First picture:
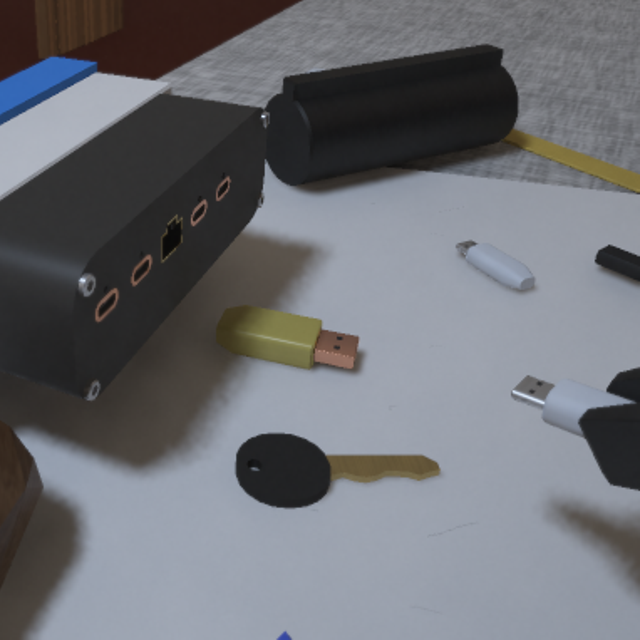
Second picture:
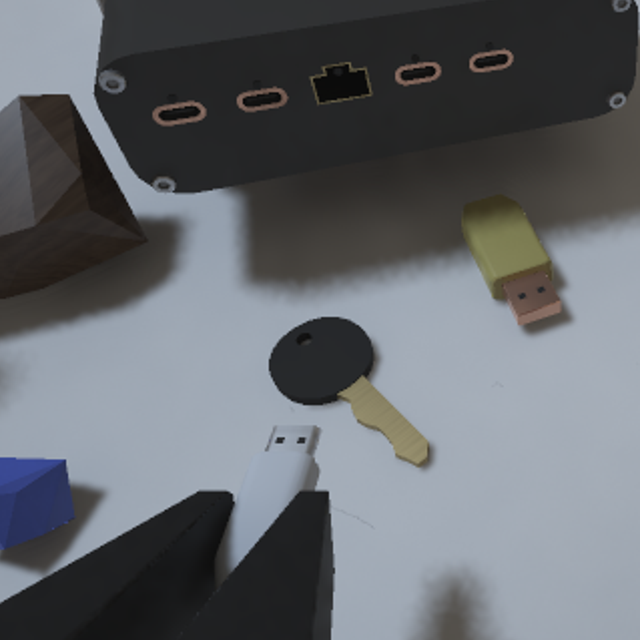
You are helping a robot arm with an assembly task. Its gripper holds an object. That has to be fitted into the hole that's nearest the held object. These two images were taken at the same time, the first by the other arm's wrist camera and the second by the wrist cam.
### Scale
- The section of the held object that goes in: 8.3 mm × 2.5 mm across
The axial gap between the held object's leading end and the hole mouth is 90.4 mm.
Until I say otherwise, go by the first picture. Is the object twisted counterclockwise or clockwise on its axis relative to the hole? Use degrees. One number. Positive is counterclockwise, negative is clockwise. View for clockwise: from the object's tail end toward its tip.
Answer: 0
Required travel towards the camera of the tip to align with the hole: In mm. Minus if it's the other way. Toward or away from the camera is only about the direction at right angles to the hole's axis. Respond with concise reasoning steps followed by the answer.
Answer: The first picture: tip at (519, 386), hole at (141, 270)
The second picture: tip at (297, 428), hole at (262, 99)
Let g be the gap along the axis, d the offset away from the first picture's camera, and s the offset downward in the first picture
s ≈ 4.2 mm
In the first picture it looks 83.9 mm out along the axis: 0.92 g + 0.4 d = 83.9
In the second picture it looks 0.5 mm across the axis (right is positive): 0.92 d - 0.39 s = 0.5
Solving: g = 90.2 mm, d = 2.3 mm
Answer: +2.3
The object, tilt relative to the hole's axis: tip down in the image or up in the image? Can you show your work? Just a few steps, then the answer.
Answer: Tip at (519, 386)
10 mm back along its center line: (568, 405)
If it were straight, that would be at (571, 400)
The difference has a component of 5.0 px down in the image
At about 4.86 px/mm, that's 5.0 / 4.86 = 1.0 mm
Its tail end leans asin(1.0 / 10) = 6° that way, so its tip points up in the image
Answer: Up
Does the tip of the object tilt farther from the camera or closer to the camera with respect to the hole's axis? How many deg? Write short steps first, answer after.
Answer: If it were straight, the object would be seen about 91° from end-on
It's seen about 73° from end-on
Its tail end leans 91 - 73 = 18° closer to the camera, so its tip points farther from the camera
Answer: Farther, 18°
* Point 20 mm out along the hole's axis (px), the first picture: (213, 288)
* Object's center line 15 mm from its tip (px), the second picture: (272, 506)
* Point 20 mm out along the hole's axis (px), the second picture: (267, 152)
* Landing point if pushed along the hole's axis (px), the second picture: (266, 116)
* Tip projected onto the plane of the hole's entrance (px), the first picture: (140, 286)
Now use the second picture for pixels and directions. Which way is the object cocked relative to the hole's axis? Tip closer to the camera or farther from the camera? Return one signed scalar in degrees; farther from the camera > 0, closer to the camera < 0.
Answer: +2
